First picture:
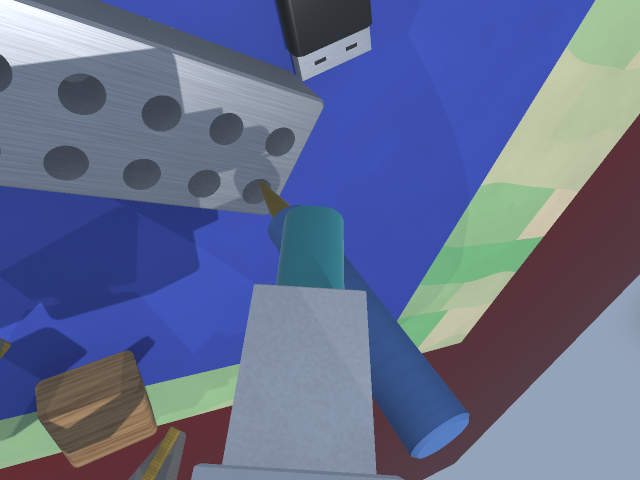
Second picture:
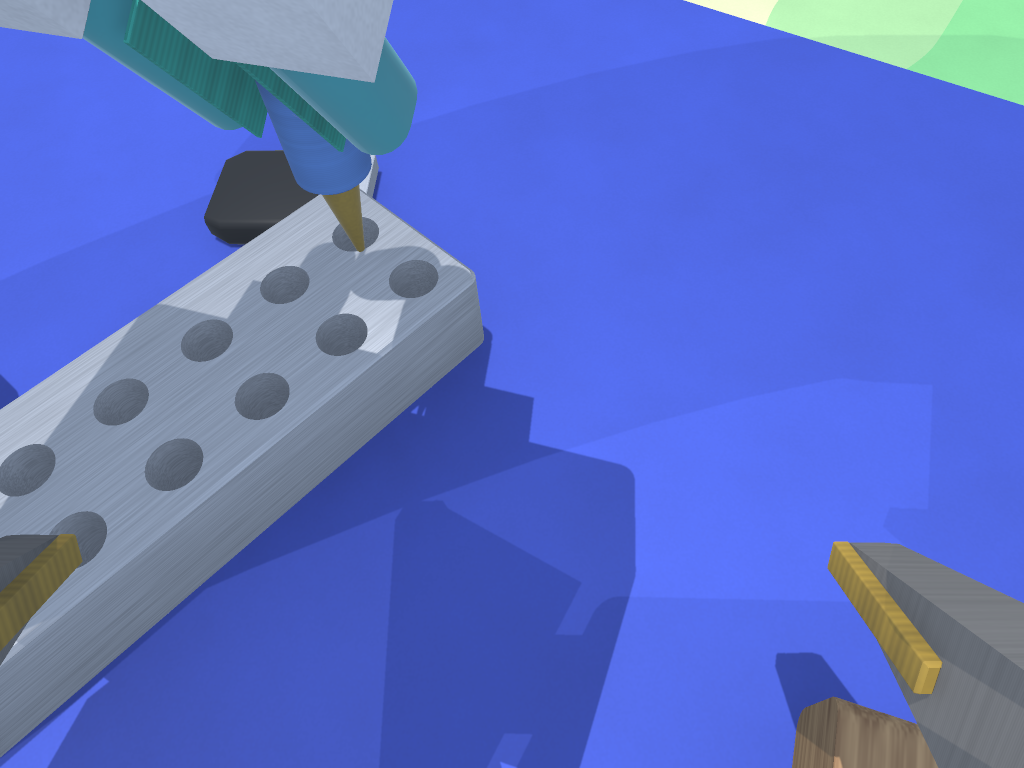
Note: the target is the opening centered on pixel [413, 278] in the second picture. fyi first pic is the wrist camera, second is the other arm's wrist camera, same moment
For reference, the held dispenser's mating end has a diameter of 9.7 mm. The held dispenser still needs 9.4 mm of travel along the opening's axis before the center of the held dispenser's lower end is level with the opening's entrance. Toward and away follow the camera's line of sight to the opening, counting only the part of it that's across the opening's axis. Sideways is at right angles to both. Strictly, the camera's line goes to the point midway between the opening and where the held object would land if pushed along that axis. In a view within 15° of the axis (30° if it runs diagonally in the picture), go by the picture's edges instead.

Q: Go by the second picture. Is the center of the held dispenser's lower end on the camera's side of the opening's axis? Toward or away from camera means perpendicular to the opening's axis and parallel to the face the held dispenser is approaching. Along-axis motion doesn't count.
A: No
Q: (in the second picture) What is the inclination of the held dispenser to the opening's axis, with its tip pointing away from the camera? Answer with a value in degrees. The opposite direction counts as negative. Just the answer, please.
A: 0.0
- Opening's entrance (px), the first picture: (256, 191)
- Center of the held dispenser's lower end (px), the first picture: (261, 184)
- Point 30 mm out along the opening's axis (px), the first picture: (290, 239)
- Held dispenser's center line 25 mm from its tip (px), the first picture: (291, 226)
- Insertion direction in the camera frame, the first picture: [-0.46, -0.62, 0.63]
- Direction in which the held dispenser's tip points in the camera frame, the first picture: [-0.46, -0.62, 0.63]
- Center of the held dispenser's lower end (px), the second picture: (360, 248)
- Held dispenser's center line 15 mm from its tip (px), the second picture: (344, 200)
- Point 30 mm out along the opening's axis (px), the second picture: (388, 183)
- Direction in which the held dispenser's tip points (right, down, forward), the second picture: [0.05, 0.53, 0.85]
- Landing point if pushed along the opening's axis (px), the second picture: (369, 275)
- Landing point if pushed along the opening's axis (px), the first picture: (251, 170)
